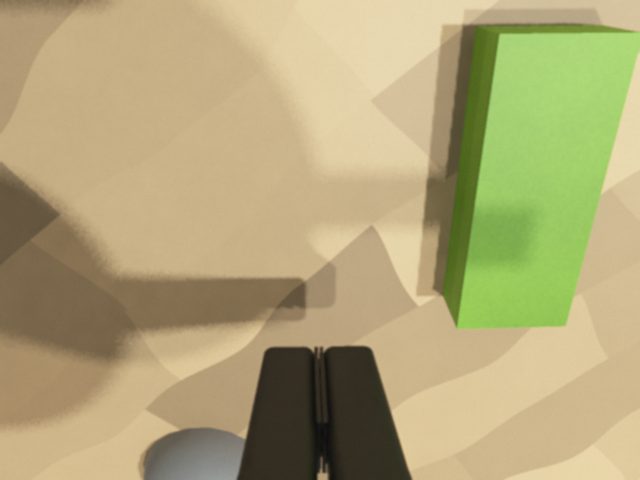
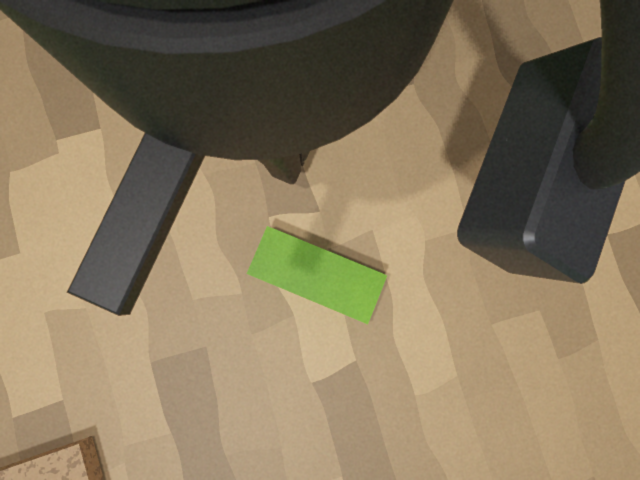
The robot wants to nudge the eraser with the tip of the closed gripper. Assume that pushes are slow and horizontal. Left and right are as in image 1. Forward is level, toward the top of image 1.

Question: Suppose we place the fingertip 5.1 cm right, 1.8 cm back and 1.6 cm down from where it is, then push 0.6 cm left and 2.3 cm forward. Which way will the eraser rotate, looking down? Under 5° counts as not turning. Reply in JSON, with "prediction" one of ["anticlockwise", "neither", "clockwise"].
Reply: {"prediction": "neither"}
